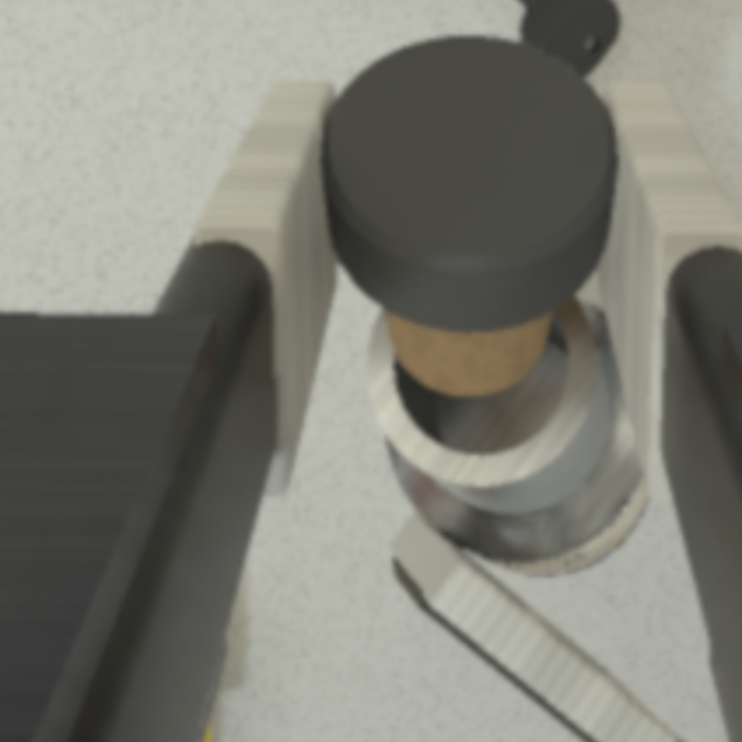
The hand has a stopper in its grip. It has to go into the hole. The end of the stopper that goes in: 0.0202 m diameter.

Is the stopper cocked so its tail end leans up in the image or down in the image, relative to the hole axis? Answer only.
up

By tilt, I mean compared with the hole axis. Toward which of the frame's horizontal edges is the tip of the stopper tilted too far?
Toward the bottom edge

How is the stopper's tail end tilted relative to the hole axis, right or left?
right

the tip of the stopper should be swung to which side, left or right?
right

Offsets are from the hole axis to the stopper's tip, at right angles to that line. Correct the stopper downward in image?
Yes

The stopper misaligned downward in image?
No
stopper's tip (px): (467, 322)
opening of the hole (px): (480, 361)
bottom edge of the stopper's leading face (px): (469, 396)
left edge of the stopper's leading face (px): (388, 319)
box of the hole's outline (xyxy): [392, 273, 569, 455]

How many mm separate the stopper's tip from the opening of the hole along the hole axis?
Unclear from nearly end-on: roughly 6 to 23 mm. A look from the side would settle it.
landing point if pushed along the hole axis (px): (479, 341)
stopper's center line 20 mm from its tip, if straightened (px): (439, 277)
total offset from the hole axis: 2.4 mm
